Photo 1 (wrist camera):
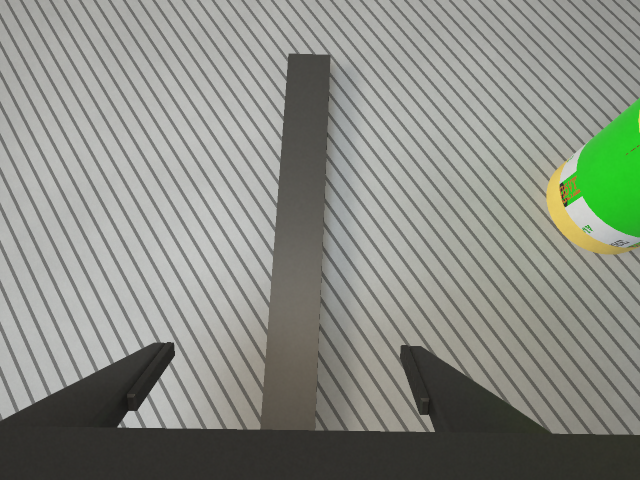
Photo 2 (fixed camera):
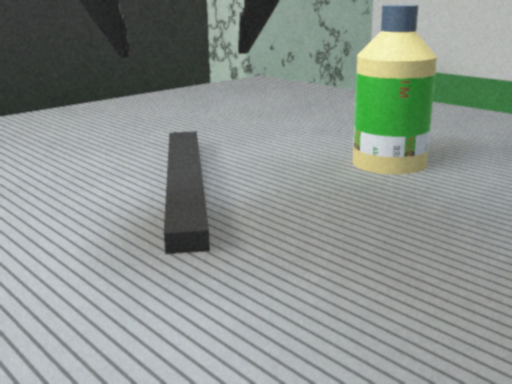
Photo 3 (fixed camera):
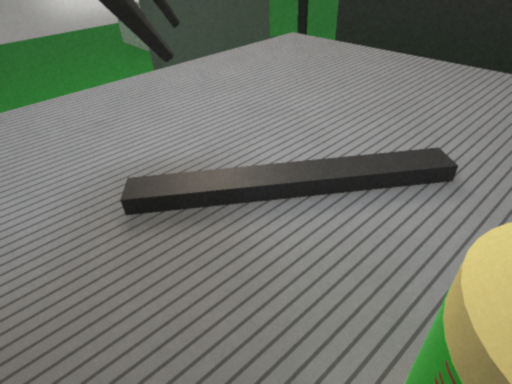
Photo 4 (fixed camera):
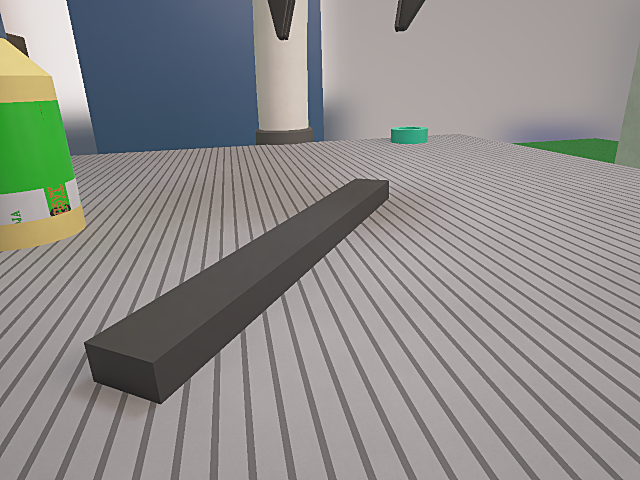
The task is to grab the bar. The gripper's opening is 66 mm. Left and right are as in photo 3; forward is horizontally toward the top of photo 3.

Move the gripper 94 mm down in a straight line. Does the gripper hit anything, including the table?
No
